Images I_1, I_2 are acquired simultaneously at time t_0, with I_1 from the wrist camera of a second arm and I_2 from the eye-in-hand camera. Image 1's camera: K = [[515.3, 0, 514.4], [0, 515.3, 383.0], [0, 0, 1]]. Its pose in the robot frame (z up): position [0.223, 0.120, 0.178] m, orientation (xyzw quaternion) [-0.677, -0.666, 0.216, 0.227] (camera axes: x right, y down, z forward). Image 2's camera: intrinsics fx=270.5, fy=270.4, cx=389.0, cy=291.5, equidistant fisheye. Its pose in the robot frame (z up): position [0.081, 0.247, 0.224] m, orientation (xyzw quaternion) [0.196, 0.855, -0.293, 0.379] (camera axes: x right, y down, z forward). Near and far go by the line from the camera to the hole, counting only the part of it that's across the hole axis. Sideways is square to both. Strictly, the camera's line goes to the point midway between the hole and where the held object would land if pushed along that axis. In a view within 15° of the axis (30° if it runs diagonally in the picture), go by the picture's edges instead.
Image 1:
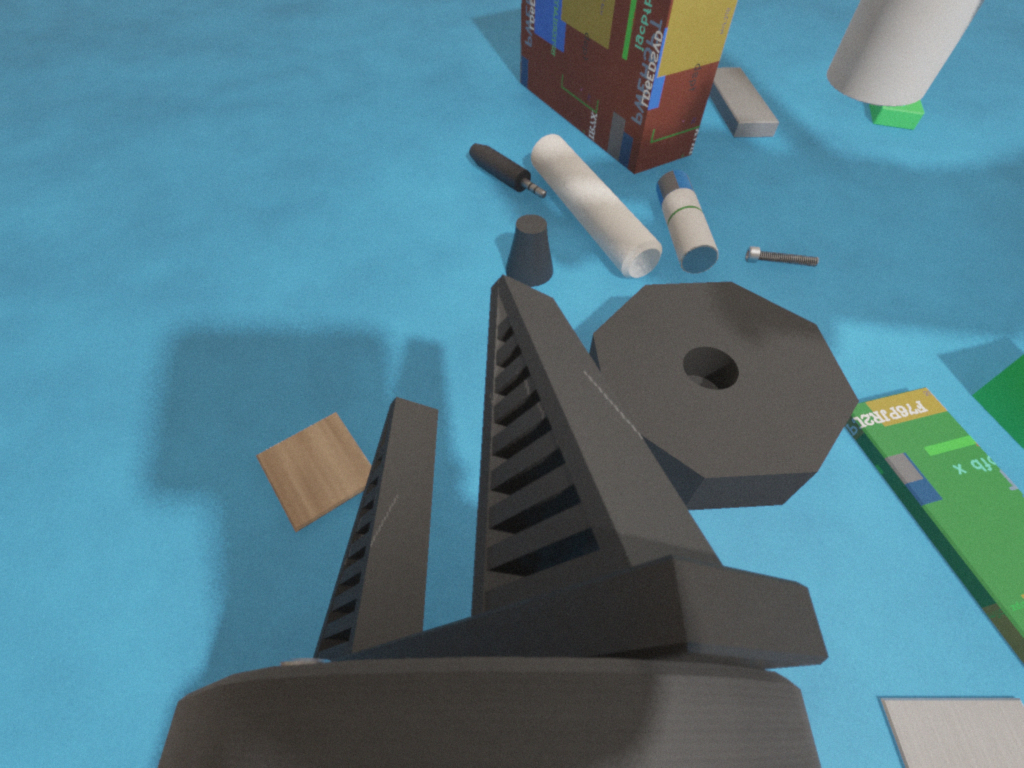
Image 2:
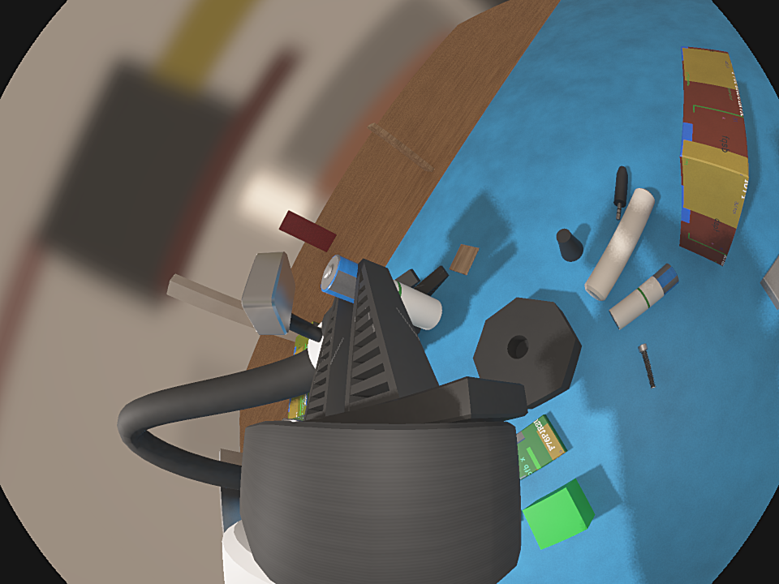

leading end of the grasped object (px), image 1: [873, 84]
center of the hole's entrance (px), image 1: [710, 367]
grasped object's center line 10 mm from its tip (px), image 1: [914, 10]
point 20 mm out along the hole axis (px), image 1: [735, 319]
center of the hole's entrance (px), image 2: [517, 347]
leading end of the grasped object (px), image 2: [430, 314]
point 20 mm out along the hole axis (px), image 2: [504, 340]
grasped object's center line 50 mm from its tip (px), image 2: [329, 272]
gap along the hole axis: 79 mm
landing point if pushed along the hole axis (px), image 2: [510, 350]
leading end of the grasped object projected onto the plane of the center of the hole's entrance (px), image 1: [712, 383]
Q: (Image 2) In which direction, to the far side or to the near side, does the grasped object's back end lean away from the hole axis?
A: far side
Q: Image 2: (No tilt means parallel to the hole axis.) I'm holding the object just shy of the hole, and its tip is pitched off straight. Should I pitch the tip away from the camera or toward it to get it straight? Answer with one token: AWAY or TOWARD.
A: AWAY
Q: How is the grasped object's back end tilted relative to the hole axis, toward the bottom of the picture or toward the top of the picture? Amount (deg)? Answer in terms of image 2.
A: down, 1°
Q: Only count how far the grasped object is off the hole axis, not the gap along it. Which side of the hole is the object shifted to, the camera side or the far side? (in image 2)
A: The far side, 4 mm.
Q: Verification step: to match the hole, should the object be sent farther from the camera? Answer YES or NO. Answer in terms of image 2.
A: NO
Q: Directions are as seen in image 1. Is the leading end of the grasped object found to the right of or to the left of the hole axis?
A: right
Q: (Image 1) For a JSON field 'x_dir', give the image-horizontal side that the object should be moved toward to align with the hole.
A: left
